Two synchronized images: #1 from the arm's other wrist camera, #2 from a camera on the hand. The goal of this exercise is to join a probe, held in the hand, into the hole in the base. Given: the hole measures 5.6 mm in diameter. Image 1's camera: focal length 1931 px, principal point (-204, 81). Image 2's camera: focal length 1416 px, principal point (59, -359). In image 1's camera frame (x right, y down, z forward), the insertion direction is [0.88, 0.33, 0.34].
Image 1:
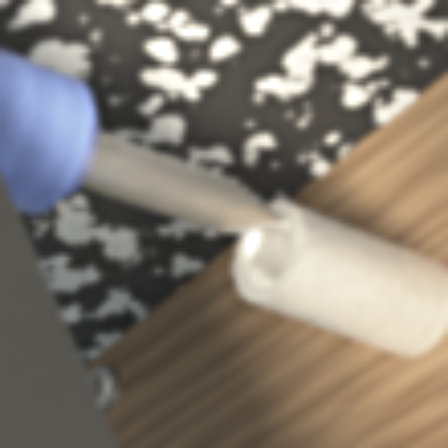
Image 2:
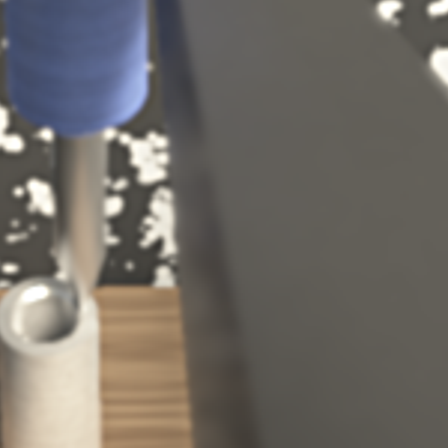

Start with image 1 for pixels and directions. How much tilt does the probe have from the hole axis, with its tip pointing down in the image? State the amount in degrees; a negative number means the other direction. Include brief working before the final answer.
Tip at (289, 228)
20 mm back along its center line: (94, 160)
If it were straight, that would be at (93, 153)
The difference has a component of 5.7 px down in the image
At about 12.38 px/mm, that's 5.7 / 12.38 = 0.5 mm
Its back end leans asin(0.5 / 20) = 1° that way, so its tip points up in the image
=> -1

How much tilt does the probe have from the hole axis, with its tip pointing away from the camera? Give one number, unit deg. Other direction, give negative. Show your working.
Tip at (289, 228)
20 mm back along its center line: (94, 160)
If it were straight, that would be at (93, 153)
The difference has a component of 3.1 px closer to the camera
At about 6.07 px/mm, that's 3.1 / 6.07 = 0.5 mm
Its back end leans asin(0.5 / 20) = 1° that way, so its tip points farther from the camera
=> +1

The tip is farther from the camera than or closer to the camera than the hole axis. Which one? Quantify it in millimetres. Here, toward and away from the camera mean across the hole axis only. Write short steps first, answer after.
Image 1: tip at (289, 228), hole at (268, 251)
Image 2: tip at (81, 309), hole at (46, 315)
Let g be the gap along the axis, d the offset away from image 1's camera, and s the offset downward in image 1
s ≈ -2.5 mm
In image 1 it looks -0.9 mm out along the axis: 0.82 g + 0.57 d + 0.01 s = -0.9
In image 2 it looks 3.1 mm across the axis (right is positive): -0.69 d - 0.72 s = 3.1
Solving: g = 0.2 mm, d = -1.9 mm
=> 1.9 mm closer
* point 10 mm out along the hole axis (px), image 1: (172, 215)
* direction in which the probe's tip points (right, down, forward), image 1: [0.88, 0.30, 0.37]
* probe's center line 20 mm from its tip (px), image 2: (77, 127)
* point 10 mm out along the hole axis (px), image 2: (43, 224)
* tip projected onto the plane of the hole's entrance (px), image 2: (81, 310)
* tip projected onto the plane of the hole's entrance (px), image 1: (290, 228)
